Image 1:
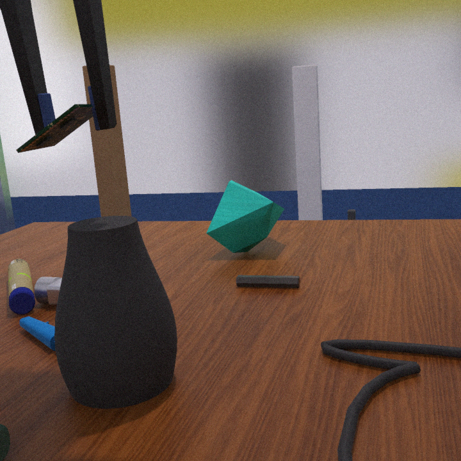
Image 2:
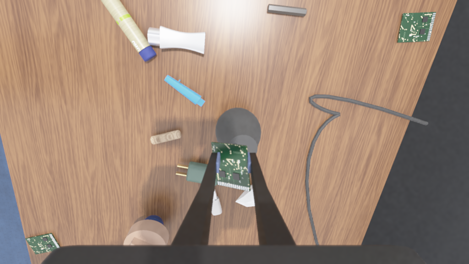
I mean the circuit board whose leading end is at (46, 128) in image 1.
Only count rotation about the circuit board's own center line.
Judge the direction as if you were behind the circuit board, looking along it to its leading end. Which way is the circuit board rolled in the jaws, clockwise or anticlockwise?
clockwise
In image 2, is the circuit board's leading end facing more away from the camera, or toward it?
away
